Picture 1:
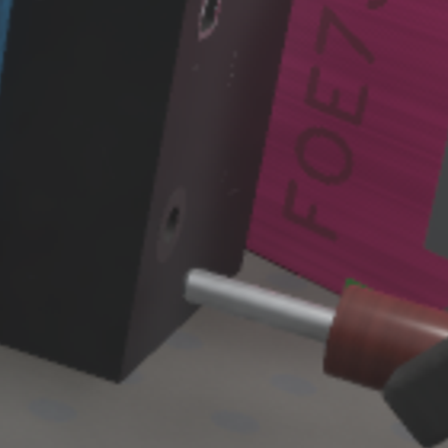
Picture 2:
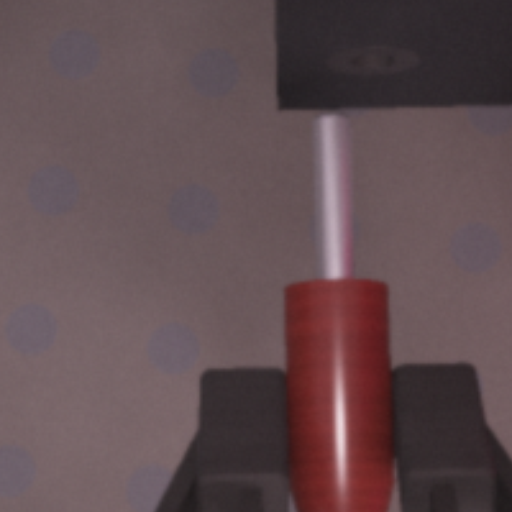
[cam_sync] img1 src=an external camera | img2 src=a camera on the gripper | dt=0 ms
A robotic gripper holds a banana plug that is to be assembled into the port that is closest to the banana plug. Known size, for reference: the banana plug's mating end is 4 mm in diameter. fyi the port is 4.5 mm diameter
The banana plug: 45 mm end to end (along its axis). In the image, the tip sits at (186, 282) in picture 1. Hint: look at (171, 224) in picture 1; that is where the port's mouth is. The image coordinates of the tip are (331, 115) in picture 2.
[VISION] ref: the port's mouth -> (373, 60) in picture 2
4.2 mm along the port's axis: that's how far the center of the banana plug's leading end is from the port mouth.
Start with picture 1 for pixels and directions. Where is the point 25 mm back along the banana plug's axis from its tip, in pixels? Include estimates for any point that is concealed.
(401, 348)
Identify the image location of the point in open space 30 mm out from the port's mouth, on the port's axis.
(426, 298)
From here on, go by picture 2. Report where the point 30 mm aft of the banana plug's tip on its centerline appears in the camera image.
(339, 405)
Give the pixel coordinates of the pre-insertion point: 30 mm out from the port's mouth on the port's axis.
(382, 356)
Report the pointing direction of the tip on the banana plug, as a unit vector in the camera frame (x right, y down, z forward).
[-0.02, -0.99, 0.13]
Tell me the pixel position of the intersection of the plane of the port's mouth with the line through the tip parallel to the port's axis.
(330, 76)
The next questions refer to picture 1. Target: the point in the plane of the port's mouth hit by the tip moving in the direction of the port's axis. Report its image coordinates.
(152, 272)
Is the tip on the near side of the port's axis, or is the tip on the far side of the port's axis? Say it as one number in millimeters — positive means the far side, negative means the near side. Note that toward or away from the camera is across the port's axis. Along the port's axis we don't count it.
-2.1
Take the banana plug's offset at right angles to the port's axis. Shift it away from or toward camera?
Away
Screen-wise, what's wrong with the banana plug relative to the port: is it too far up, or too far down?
It's too far down on the screen.
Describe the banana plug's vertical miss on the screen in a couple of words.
Too far down
